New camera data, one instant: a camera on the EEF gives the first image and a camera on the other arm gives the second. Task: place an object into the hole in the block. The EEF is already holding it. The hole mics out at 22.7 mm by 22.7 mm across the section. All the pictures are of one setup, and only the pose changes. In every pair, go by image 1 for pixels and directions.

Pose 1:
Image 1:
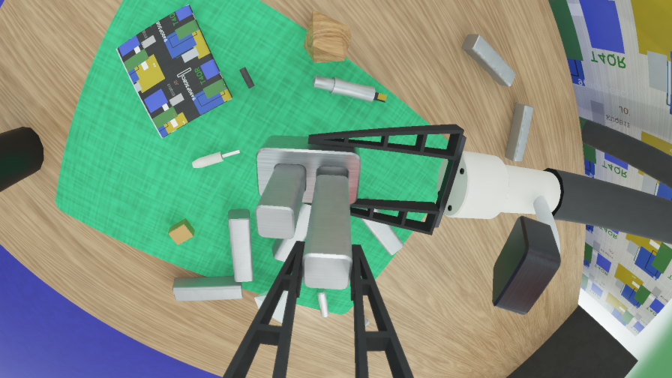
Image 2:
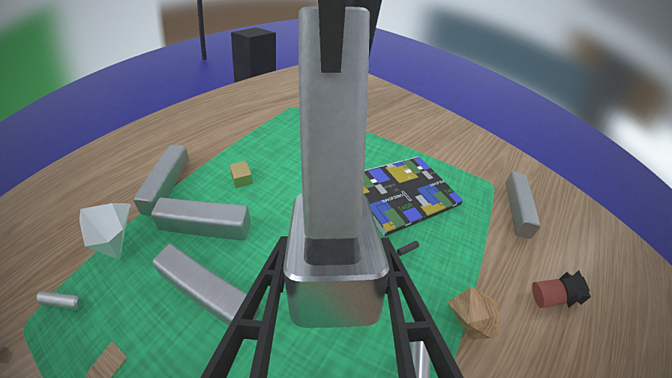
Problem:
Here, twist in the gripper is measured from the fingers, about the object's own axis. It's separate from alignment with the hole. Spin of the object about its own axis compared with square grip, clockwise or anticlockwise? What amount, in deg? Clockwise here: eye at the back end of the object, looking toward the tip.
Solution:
0°
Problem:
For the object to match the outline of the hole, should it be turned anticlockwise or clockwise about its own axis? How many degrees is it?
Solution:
0°
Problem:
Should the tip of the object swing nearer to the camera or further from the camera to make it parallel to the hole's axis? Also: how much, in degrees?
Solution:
0°
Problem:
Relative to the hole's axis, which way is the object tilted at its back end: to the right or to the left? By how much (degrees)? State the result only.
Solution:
0°
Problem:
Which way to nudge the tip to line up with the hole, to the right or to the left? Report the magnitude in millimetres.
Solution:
0.0 mm
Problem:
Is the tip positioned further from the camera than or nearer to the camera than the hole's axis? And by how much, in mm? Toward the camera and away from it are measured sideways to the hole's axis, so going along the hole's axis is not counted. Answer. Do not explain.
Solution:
0.0 mm
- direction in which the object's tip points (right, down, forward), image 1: [0.02, -0.47, 0.88]

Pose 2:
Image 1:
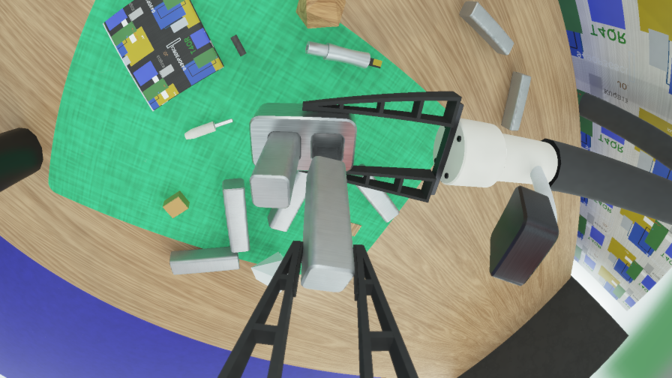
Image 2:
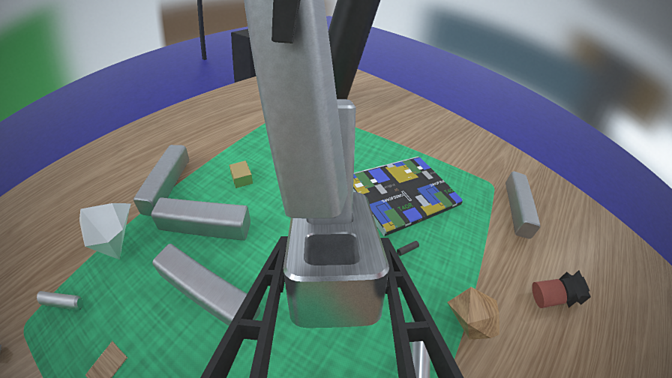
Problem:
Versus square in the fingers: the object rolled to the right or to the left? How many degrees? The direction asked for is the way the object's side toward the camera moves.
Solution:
right, 15°
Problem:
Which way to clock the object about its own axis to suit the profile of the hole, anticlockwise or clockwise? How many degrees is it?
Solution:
anticlockwise, 14°
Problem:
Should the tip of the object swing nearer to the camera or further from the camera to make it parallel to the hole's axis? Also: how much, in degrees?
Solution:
further, 8°
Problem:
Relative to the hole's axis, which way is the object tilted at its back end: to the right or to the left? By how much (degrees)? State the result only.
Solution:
right, 2°
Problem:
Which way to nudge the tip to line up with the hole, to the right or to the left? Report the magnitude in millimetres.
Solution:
right, 0.5 mm
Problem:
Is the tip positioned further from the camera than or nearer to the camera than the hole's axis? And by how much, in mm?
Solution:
further, 5.6 mm
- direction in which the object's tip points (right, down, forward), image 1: [-0.03, -0.67, 0.74]

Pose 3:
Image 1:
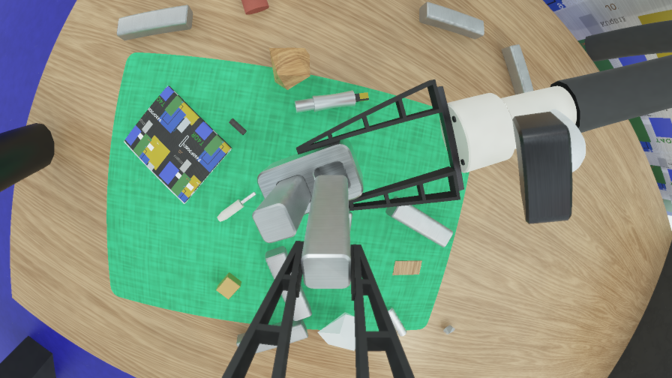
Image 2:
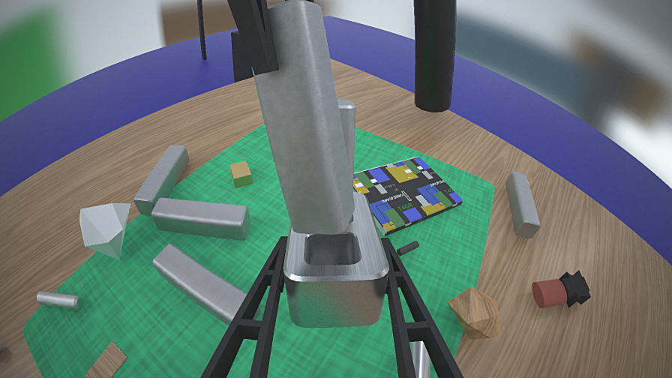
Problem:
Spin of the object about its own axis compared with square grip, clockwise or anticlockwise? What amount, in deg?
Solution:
anticlockwise, 5°
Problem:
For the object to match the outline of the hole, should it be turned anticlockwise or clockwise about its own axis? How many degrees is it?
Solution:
anticlockwise, 20°
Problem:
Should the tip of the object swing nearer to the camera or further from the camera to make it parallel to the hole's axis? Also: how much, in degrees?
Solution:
further, 8°
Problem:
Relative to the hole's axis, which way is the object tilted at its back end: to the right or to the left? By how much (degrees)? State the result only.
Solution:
right, 6°
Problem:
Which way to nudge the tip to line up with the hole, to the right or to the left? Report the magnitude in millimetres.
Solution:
left, 1.8 mm
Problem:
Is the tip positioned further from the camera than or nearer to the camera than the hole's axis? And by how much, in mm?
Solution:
further, 2.2 mm
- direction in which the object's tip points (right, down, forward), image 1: [0.02, -0.47, 0.88]
